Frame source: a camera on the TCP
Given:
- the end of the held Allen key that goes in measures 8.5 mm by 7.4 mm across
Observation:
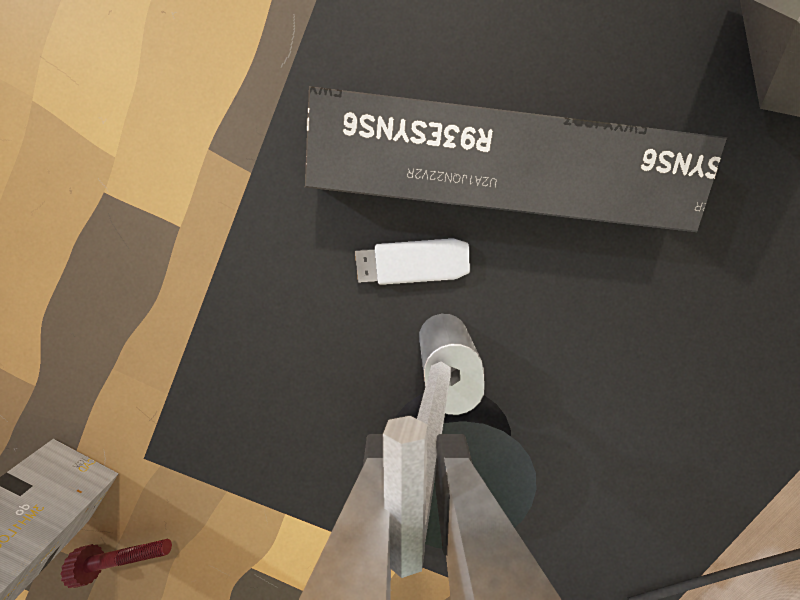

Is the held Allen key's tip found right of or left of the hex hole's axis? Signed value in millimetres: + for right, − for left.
-3.1

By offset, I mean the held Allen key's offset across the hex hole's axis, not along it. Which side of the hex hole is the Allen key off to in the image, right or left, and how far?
Left, 3.1 mm

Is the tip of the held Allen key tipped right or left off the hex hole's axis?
Right

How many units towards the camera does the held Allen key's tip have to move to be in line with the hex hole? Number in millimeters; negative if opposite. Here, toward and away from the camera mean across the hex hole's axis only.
-4.3

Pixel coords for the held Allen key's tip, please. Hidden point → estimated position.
[440, 371]

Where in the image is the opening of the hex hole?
[450, 376]

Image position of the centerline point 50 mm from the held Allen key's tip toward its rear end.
[422, 459]

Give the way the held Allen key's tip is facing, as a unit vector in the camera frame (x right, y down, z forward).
[0.19, -0.28, 0.94]

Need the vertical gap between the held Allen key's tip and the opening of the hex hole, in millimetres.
2.4 mm

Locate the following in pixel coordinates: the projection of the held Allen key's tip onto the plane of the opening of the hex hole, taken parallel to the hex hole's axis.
[440, 368]

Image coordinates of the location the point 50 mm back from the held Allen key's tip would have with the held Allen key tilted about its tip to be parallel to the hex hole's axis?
[460, 458]
